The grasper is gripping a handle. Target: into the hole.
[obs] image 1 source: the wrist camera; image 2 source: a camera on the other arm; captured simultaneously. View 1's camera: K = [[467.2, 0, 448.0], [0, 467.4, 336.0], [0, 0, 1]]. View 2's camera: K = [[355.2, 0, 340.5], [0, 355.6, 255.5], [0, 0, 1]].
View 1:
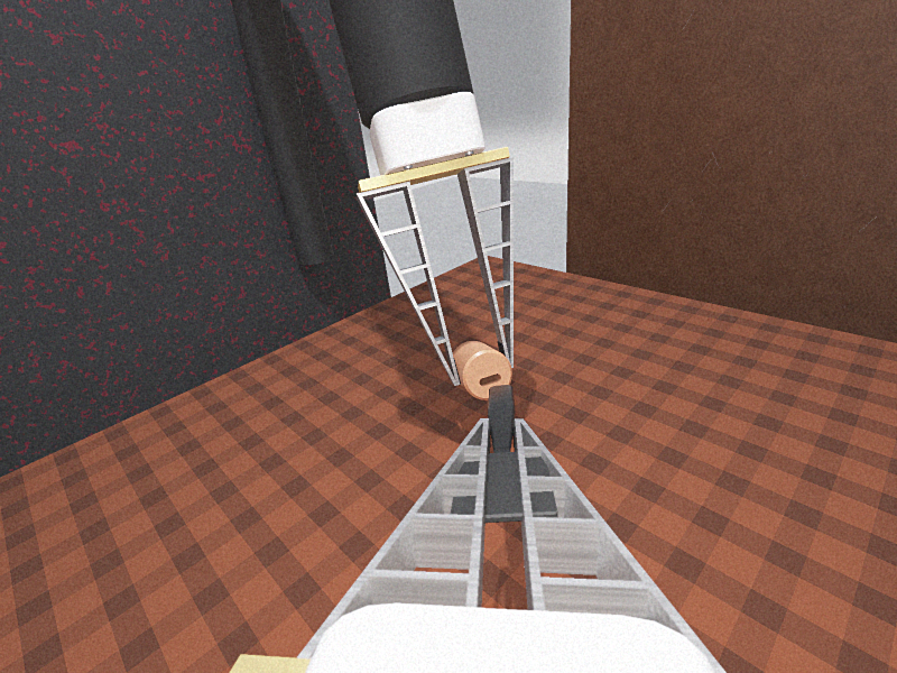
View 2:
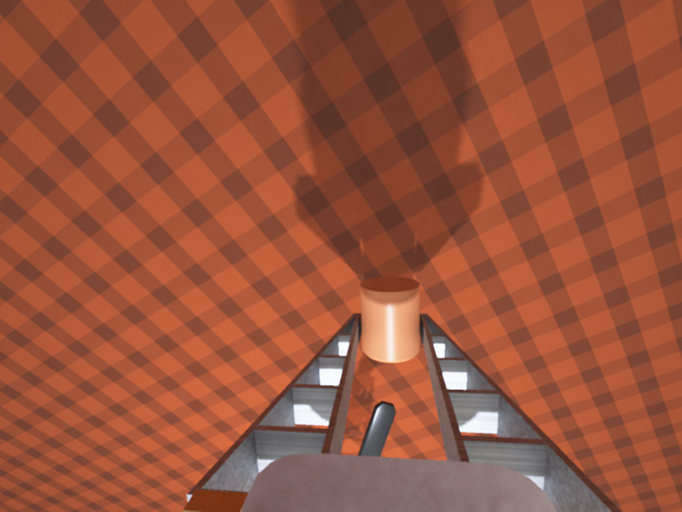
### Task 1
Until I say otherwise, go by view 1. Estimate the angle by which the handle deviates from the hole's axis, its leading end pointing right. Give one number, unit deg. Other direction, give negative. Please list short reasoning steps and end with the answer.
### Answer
Leading end at (501, 387)
50 mm back along its center line: (501, 422)
If it were straight, that would be at (538, 415)
The difference has a component of 34.5 px left
At about 2.23 px/mm, that's 34.5 / 2.23 = 15.5 mm
Its back end leans asin(15.5 / 50) = 18° that way, so its leading end points right
Final answer: 18

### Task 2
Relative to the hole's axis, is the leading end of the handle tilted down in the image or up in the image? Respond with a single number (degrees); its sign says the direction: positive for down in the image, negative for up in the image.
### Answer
-3

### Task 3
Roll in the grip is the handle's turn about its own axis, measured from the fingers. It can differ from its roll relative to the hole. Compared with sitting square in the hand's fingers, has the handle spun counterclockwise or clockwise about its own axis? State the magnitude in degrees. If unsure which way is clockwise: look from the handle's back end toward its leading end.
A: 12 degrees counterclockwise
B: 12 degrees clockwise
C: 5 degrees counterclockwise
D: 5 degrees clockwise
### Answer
C

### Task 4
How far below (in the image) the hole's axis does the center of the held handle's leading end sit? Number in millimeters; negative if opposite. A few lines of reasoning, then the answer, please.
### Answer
Leading end at (501, 387), hole at (490, 380)
Gap along the axis ≈ 30.8 mm
Pushed straight in, it lands at (484, 374)
Its miss has a component of 6.0 px up in the image
Scale that way ≈ 1.64 px/mm
Offset = 6.0 / 1.64 = 3.7 mm
Final answer: -3.7
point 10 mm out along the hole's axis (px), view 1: (495, 384)
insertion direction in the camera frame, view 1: [-0.21, -0.14, 0.97]
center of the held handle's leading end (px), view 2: (387, 403)
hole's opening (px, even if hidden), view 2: (391, 347)
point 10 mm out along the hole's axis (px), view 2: (391, 364)
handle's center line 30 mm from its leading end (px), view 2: (371, 448)
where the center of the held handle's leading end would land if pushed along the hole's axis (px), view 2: (386, 351)
